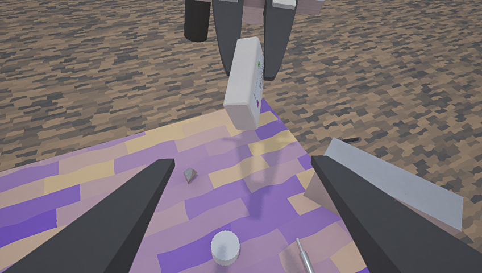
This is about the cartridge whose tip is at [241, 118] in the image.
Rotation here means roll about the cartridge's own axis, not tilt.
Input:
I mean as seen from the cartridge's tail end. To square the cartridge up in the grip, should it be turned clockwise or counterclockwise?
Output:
Counterclockwise
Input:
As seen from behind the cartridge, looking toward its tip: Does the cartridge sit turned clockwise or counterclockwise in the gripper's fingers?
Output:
Clockwise
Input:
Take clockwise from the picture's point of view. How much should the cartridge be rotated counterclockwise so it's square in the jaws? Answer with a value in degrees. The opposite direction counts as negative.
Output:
-21
